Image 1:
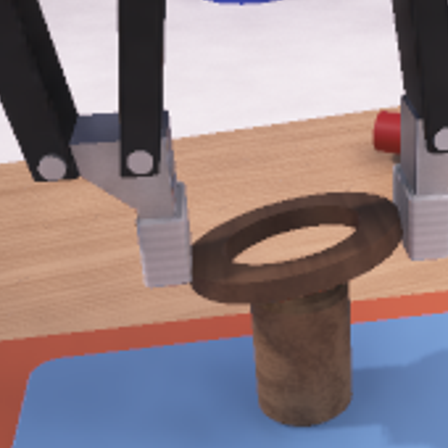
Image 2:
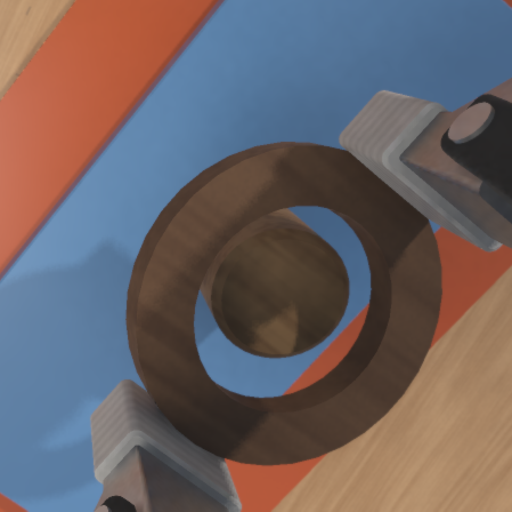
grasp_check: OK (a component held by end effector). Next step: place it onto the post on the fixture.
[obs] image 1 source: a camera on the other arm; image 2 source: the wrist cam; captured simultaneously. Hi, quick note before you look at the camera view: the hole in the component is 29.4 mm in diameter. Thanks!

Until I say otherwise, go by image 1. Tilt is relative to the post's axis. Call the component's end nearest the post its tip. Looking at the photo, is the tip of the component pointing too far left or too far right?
It's pointing too far right.
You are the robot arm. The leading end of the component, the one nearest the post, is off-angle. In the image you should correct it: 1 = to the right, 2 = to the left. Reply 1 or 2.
2
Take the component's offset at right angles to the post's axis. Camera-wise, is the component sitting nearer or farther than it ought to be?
nearer
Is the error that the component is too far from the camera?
No
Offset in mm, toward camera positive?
5 mm
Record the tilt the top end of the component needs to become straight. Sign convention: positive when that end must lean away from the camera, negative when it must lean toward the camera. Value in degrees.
-7°
